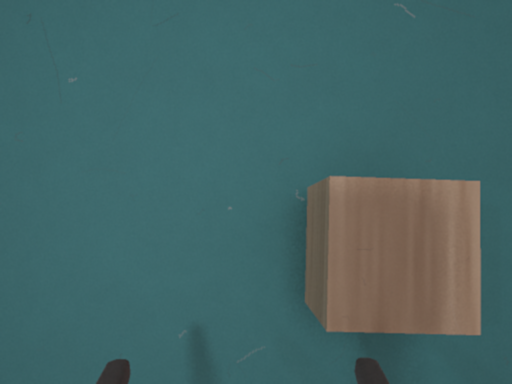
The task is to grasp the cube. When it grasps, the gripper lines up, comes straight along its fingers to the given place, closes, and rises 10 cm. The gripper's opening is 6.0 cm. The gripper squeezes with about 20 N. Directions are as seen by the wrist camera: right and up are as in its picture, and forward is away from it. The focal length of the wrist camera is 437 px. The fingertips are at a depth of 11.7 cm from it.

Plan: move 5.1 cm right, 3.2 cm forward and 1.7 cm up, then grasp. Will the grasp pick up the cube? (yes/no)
yes
